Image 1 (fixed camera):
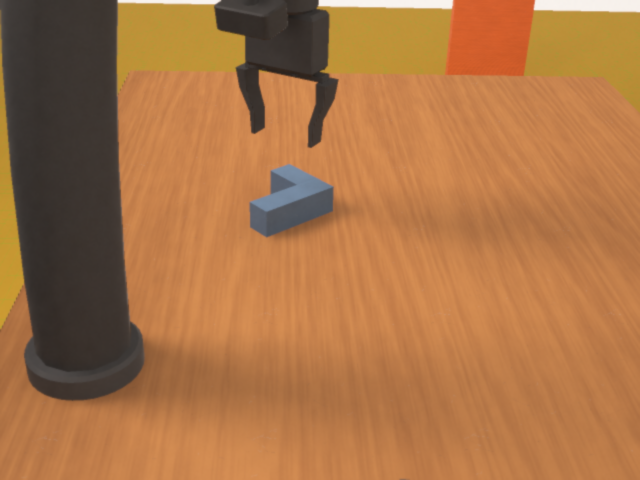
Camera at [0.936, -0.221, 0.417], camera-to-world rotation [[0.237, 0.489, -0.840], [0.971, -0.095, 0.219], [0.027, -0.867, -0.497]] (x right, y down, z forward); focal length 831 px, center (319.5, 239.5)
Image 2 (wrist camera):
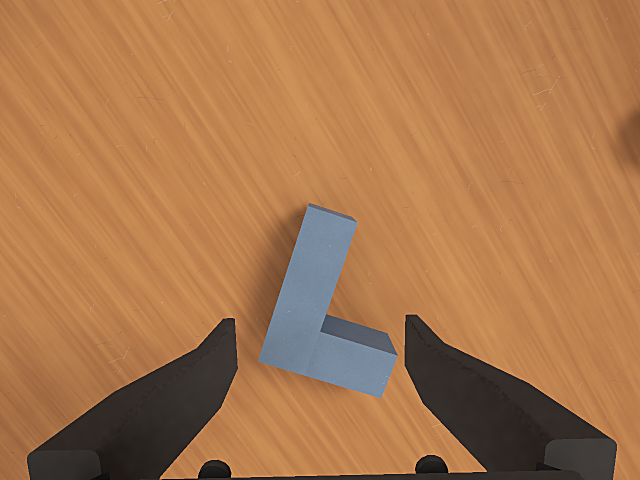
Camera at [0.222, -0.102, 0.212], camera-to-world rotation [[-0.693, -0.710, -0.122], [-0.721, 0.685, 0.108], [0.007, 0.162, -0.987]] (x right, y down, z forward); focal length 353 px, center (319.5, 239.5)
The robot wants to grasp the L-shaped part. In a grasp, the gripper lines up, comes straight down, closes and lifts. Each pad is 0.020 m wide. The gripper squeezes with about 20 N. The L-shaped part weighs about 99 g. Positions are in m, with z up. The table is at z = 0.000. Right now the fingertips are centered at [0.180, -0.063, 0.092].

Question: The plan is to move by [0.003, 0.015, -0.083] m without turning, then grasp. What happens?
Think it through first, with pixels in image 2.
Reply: Open fingertips: [246, 294] and [348, 292]
Their height above the table: 0.009 m
Way in: clear.
The fingers overlap it by 0.020 m from their tips.
Width at the pads: 0.033 m
Once gripped, the pads press on it head-on.
Weight: about 99 g
Center of mass: [321, 309], 0.012 m horizontally from the middle of where it's gripped
The pads can hold that.
Answer: It's held firmly, and lifts cleanly.

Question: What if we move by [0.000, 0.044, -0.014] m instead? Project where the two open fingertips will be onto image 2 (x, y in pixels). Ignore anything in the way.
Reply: [171, 398] and [318, 395]

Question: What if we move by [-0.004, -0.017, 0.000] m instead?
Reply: [277, 320] and [447, 316]

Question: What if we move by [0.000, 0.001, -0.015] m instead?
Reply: [242, 329] and [392, 326]

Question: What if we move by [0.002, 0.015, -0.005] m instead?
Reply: [208, 361] and [369, 358]
